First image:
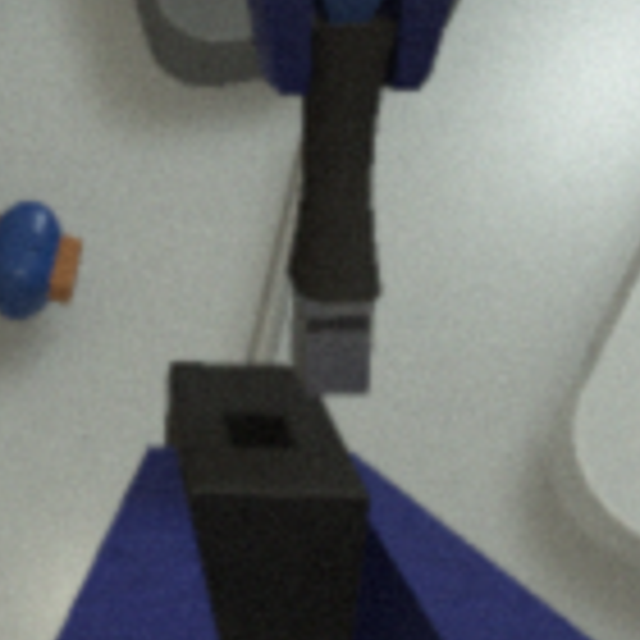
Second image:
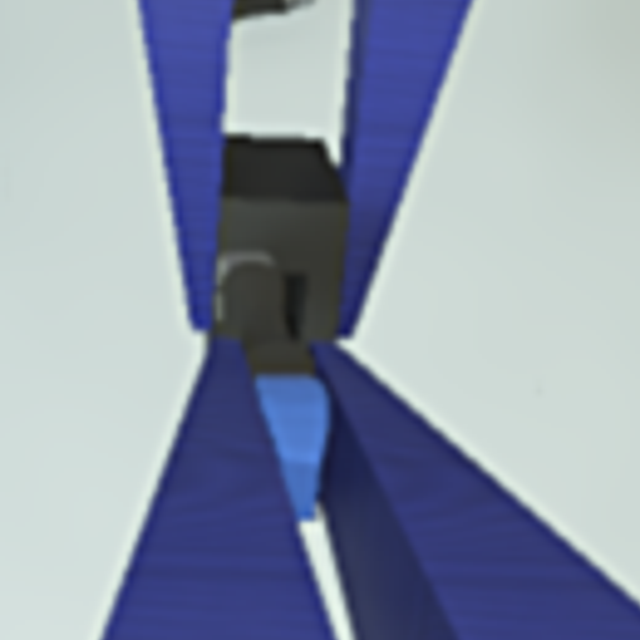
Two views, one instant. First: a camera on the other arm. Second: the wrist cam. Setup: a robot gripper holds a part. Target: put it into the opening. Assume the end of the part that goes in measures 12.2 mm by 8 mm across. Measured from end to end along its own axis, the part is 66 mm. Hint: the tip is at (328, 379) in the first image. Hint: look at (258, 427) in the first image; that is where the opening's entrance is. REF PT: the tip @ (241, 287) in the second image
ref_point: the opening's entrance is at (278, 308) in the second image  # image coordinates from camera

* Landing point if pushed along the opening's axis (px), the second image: (239, 266)
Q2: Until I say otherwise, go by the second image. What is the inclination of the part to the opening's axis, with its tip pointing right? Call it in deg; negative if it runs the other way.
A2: -4
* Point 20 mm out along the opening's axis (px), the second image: (285, 353)
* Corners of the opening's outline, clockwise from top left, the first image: (224, 409), (281, 411), (295, 446), (233, 445)
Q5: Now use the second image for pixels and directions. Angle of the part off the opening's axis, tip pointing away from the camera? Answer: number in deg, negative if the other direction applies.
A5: -1
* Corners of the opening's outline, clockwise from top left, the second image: (257, 274), (304, 276), (298, 341), (252, 339)
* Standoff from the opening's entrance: 10 mm
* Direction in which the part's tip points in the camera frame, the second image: [0.01, -0.35, 0.94]
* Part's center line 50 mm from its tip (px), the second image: (280, 426)
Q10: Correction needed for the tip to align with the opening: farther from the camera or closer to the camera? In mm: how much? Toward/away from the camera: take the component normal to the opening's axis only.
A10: Farther, 9 mm
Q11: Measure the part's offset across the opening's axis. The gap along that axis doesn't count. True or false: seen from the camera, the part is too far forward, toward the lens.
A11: True
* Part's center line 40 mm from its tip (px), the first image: (340, 60)
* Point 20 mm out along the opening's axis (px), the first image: (271, 289)
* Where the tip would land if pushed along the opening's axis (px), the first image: (320, 451)
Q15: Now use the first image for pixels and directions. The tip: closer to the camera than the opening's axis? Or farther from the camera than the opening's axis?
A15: Closer
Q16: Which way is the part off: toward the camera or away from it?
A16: Toward the camera, 6 mm.
